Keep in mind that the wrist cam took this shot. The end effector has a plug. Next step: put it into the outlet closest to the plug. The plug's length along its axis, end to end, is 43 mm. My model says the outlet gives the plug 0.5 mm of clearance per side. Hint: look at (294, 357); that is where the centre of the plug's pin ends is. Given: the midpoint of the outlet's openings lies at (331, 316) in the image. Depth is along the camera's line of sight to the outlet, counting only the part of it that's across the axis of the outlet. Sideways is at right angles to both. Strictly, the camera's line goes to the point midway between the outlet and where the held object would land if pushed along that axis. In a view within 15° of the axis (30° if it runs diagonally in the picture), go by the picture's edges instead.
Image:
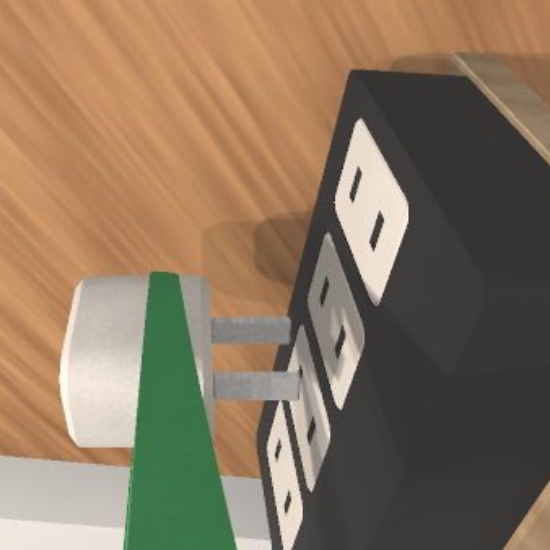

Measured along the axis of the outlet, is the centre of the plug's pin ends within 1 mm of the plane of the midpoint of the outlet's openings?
no
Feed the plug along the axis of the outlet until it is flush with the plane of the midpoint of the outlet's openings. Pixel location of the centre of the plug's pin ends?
(338, 358)
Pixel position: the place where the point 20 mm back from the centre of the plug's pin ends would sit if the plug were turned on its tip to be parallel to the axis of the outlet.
(192, 352)
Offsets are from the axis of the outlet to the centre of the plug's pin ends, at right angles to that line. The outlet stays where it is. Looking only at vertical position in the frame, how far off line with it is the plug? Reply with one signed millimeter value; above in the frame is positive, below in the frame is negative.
-7.9 mm
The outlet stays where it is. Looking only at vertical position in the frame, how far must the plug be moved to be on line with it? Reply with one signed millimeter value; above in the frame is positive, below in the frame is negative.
+7.9 mm
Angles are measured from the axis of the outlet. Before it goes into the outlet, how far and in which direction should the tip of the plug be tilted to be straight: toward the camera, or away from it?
8° away from the camera
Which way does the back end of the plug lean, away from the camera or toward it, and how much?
Away from the camera, 8 degrees.
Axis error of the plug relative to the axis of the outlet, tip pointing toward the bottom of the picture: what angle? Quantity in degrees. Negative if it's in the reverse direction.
-3
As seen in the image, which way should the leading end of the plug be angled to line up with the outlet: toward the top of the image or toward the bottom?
bottom
